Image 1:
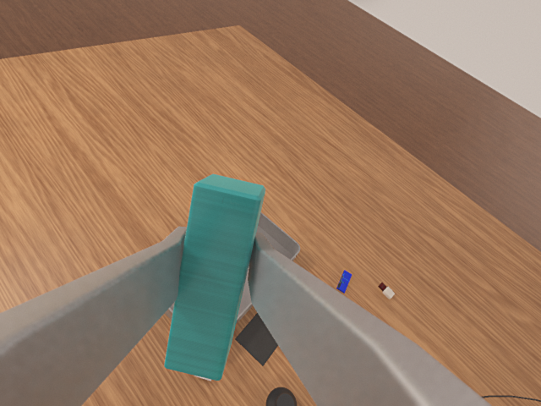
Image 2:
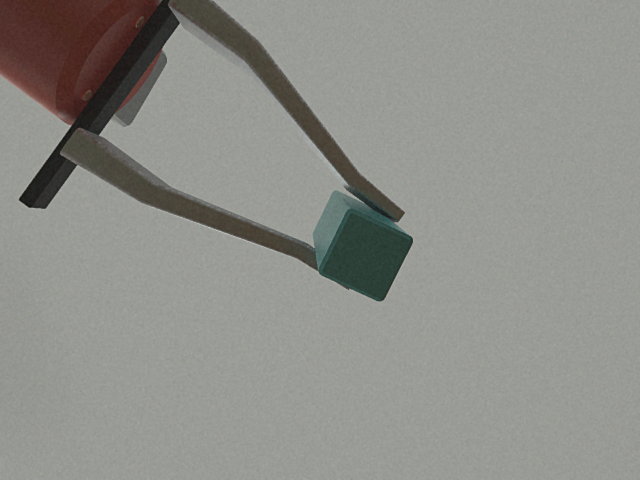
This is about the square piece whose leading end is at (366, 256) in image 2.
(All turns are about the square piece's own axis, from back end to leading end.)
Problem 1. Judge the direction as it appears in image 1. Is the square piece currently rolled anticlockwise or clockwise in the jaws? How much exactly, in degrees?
clockwise, 11 degrees

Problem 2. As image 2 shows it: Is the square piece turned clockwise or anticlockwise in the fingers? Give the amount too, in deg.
anticlockwise, 11 degrees
